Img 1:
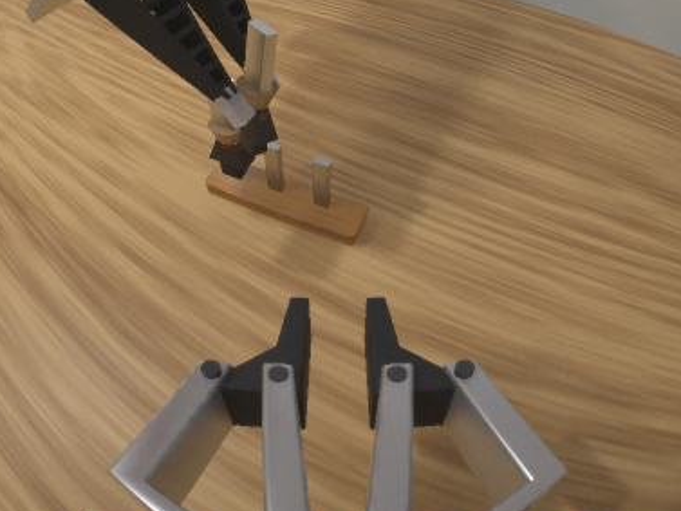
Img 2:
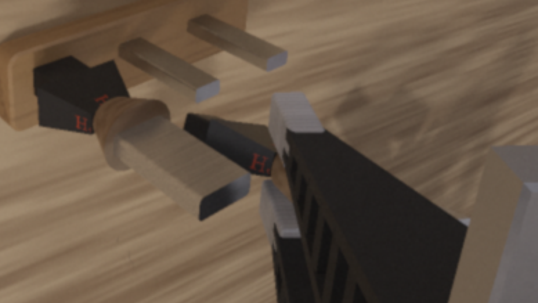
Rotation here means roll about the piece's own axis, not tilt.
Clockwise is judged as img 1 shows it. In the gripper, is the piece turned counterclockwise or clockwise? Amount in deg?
27° clockwise
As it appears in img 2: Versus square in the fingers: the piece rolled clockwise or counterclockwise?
Clockwise
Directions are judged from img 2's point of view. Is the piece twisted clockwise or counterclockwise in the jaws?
Clockwise
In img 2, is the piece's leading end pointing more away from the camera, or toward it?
Away
